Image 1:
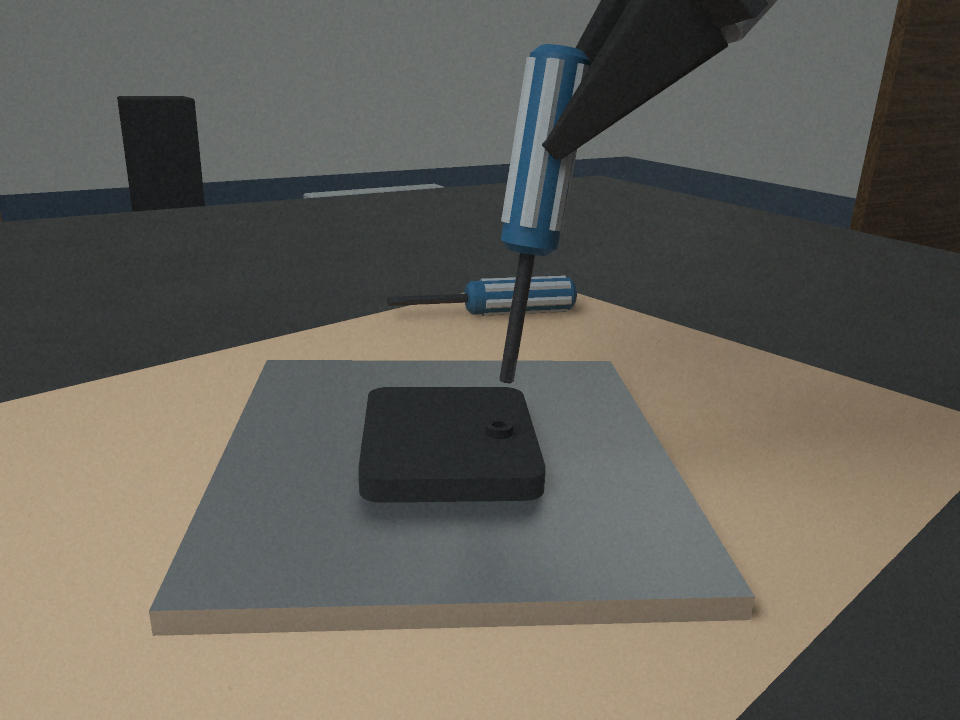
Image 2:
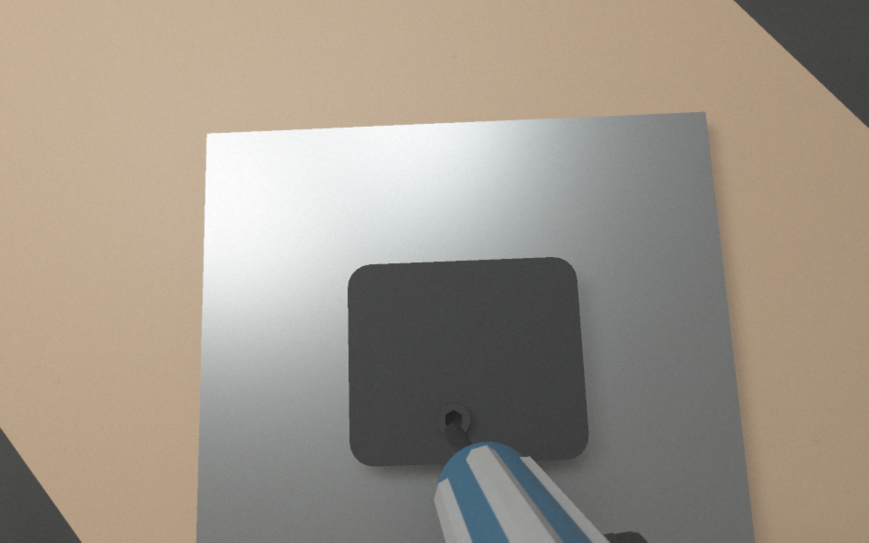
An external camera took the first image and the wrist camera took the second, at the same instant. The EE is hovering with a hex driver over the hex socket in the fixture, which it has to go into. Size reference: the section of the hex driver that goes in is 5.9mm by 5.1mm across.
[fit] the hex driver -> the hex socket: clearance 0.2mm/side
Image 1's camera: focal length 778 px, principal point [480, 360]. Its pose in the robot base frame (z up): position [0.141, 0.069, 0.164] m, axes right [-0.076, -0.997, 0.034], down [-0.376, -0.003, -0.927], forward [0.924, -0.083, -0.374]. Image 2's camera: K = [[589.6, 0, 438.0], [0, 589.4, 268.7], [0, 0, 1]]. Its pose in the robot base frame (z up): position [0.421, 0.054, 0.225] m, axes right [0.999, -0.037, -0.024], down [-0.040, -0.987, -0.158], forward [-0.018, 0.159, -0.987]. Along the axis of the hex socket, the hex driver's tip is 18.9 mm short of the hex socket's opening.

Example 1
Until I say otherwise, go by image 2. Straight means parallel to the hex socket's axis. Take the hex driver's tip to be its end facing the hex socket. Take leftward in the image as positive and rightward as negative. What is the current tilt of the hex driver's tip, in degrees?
7°
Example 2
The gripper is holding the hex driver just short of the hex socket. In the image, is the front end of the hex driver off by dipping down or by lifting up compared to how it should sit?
up
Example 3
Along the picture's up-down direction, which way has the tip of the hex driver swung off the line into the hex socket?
Upward
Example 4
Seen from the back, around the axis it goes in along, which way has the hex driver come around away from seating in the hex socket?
Counterclockwise
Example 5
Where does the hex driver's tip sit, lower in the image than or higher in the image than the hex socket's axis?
lower
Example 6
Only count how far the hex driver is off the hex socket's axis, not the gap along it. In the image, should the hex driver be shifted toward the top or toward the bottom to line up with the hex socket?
Toward the top
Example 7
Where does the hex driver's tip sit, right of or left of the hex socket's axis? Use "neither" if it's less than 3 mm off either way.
neither
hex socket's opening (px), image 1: [499, 424]
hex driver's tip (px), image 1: [506, 381]
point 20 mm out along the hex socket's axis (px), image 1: [501, 378]
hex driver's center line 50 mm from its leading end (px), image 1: [527, 255]
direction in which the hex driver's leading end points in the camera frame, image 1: [-0.15, 0.96, 0.24]
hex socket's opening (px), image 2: [453, 419]
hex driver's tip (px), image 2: [453, 432]
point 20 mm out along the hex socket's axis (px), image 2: [453, 425]
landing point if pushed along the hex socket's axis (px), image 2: [453, 425]
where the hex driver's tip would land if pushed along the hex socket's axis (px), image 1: [504, 424]
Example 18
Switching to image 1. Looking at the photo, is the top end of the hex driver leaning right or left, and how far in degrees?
Right, 6°
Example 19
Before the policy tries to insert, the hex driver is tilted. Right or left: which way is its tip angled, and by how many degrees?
Left, 6 degrees
